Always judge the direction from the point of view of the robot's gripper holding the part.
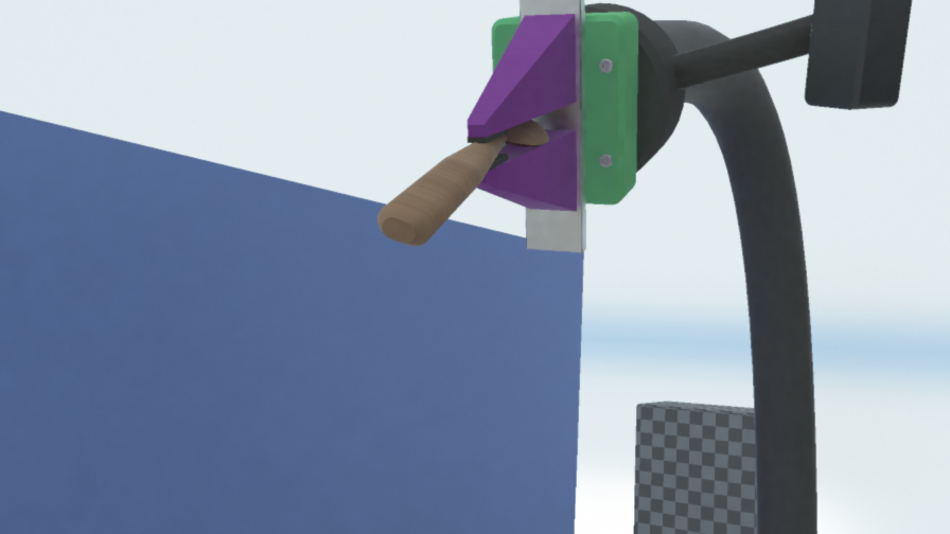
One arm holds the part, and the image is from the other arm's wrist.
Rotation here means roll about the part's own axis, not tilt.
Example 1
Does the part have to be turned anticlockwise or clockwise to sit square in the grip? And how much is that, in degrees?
Clockwise, 20.7°
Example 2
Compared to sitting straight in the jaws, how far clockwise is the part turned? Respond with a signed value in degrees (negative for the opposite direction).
-20.7
